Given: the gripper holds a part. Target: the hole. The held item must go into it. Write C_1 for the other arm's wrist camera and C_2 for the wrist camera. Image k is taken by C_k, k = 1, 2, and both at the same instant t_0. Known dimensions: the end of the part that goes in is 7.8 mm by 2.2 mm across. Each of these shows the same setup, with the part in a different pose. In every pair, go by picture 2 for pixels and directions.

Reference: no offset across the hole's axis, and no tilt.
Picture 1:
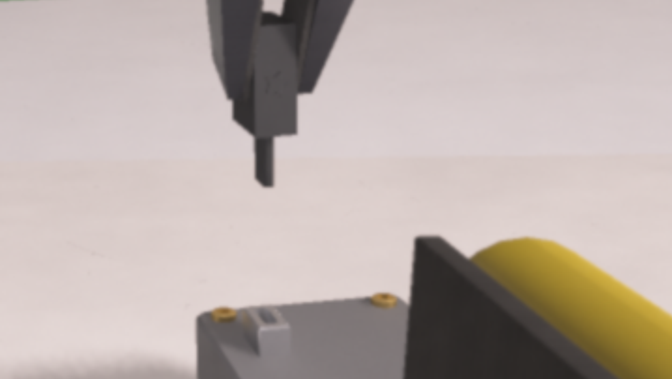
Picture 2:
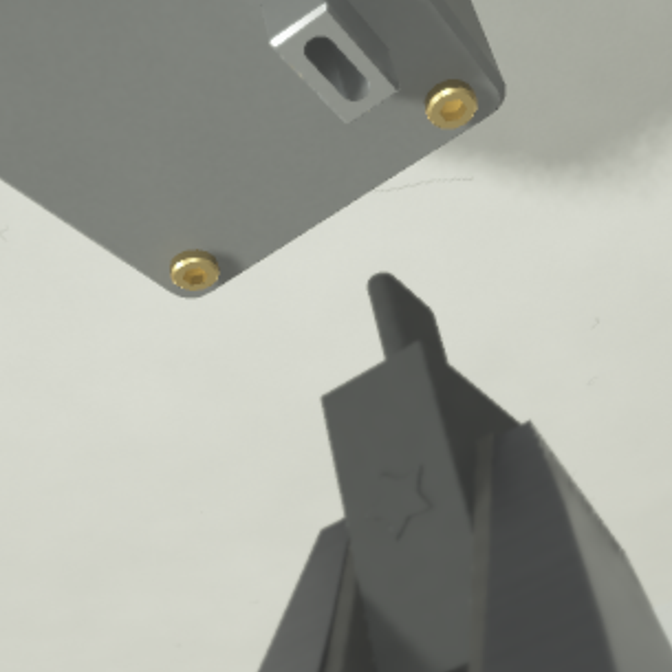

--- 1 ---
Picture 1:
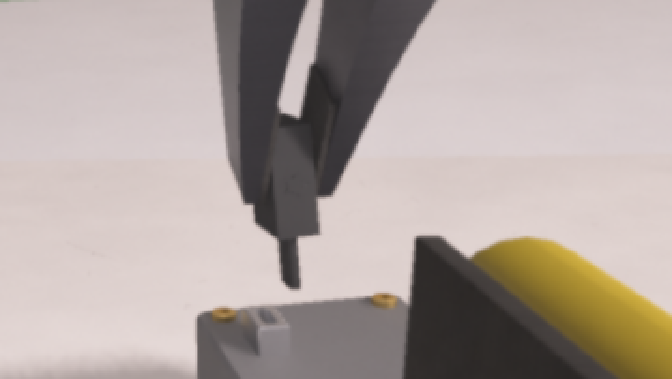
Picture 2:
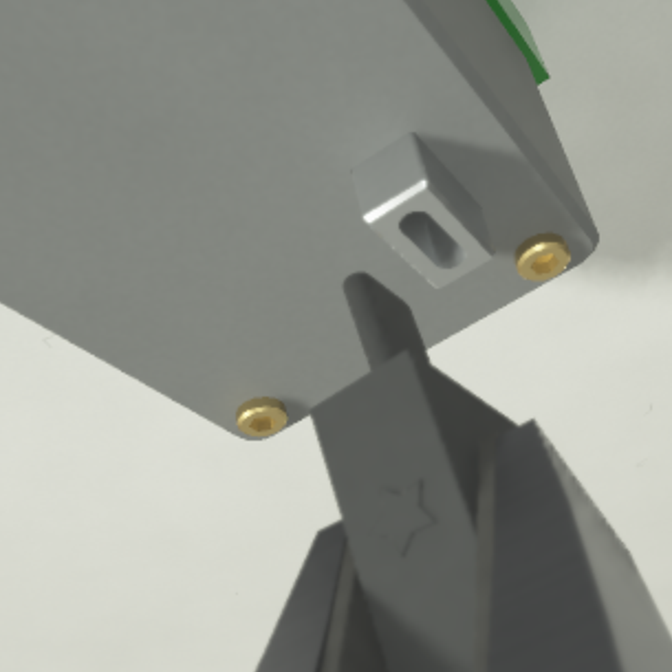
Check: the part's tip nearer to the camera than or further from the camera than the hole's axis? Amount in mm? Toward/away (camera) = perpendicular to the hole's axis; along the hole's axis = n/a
nearer, 6 mm

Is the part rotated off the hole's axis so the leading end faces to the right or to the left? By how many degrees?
left, 5°

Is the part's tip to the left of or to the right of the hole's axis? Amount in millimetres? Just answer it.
left, 5 mm

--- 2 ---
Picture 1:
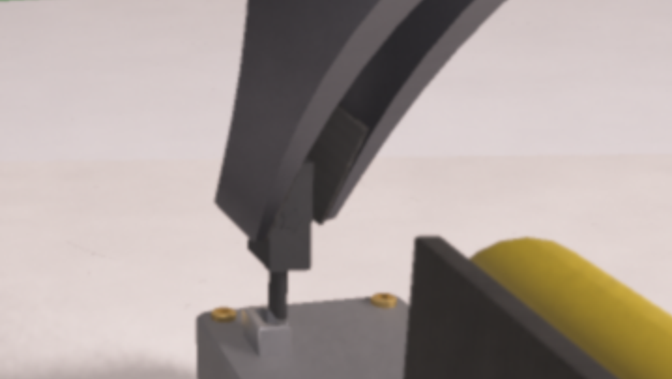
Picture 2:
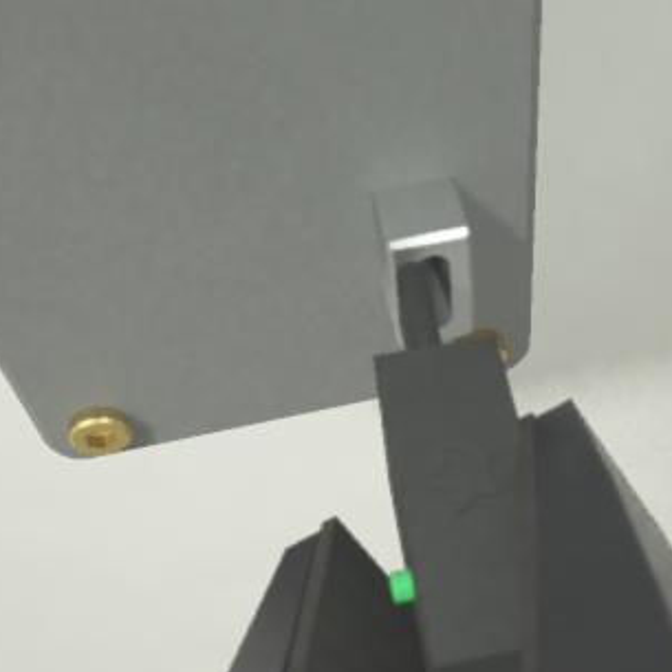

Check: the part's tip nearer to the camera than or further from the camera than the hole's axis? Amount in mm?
nearer, 2 mm

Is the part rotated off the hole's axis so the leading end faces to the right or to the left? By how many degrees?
right, 3°

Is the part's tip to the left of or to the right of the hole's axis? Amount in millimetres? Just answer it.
left, 2 mm
